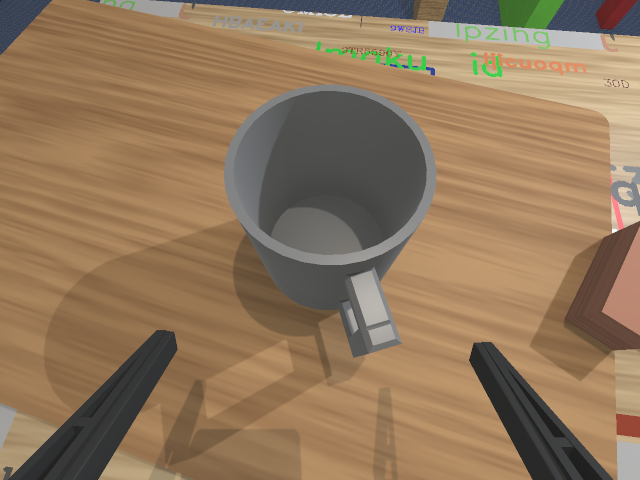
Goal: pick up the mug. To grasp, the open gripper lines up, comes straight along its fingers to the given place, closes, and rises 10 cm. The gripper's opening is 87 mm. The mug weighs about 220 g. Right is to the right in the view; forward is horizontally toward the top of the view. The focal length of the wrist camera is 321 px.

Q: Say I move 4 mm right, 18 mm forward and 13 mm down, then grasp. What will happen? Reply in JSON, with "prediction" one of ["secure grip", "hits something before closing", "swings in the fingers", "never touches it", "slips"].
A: {"prediction": "secure grip"}

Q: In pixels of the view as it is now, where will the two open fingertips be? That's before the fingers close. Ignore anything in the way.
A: [211, 289] and [457, 298]
